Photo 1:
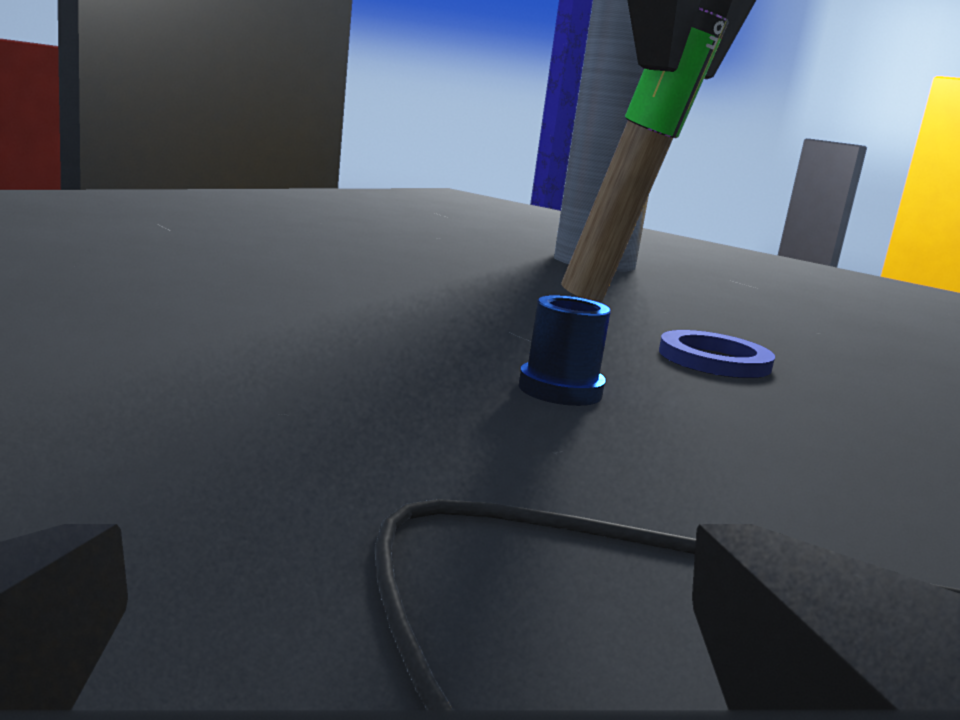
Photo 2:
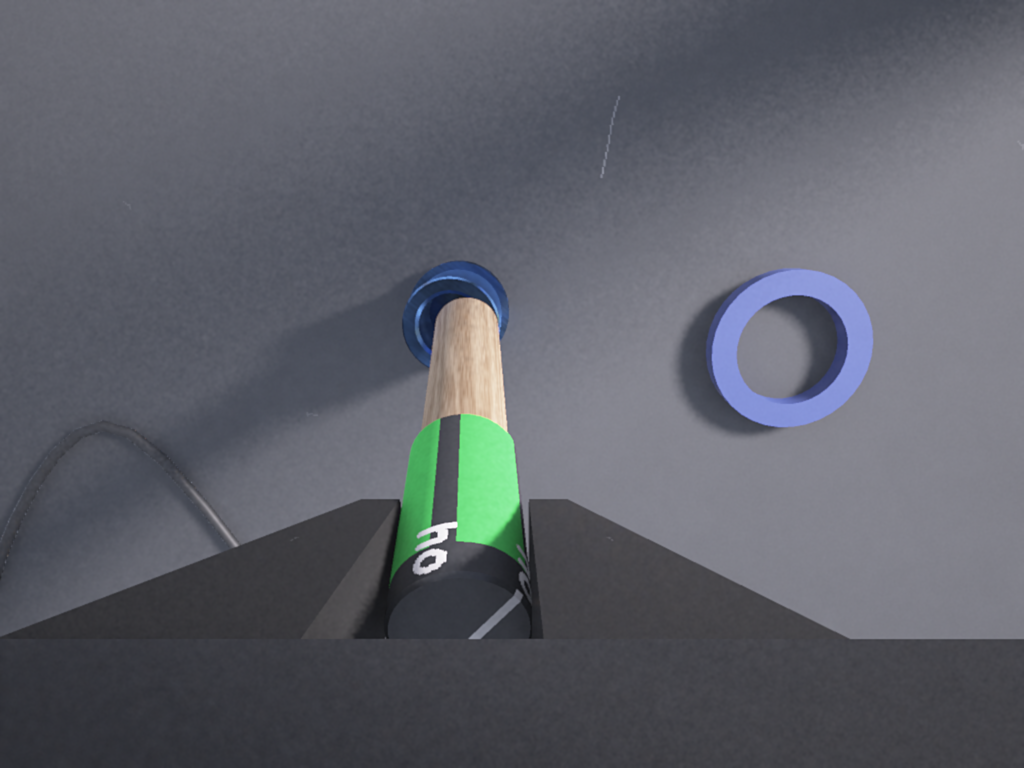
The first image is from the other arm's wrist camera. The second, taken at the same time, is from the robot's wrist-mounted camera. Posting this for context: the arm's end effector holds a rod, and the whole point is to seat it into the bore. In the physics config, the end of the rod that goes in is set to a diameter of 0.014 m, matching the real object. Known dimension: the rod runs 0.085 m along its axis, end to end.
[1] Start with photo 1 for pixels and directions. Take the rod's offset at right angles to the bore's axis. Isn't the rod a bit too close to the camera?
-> No
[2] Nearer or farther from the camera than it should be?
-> farther
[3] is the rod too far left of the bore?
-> no
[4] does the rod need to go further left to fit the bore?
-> yes
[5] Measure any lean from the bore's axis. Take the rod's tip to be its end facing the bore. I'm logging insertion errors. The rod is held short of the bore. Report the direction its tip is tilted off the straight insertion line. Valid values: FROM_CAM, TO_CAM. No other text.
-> FROM_CAM
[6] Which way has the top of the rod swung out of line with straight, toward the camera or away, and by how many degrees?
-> Toward the camera, 5°
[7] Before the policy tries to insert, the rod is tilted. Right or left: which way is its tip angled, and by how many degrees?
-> Left, 13 degrees
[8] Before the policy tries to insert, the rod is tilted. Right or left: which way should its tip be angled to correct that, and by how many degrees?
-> Right, 13 degrees
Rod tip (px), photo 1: [582, 291]
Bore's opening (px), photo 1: [574, 304]
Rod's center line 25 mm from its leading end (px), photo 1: [614, 216]
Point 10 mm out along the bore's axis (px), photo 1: [579, 272]
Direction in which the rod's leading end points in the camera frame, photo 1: [-0.33, 0.86, 0.39]
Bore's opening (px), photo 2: [450, 326]
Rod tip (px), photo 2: [466, 327]
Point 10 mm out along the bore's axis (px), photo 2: [446, 333]
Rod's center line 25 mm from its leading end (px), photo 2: [465, 378]
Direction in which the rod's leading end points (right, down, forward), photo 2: [-0.05, -0.46, 0.88]
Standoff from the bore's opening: 3.7 mm
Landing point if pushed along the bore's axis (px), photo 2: [468, 324]
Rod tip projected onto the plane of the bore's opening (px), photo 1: [580, 302]
